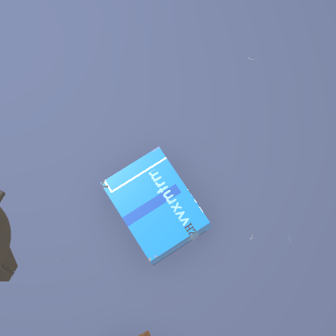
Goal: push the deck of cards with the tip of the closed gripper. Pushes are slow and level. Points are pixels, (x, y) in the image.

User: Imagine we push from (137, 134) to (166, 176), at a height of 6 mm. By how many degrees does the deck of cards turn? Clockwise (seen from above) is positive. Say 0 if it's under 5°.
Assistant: 17
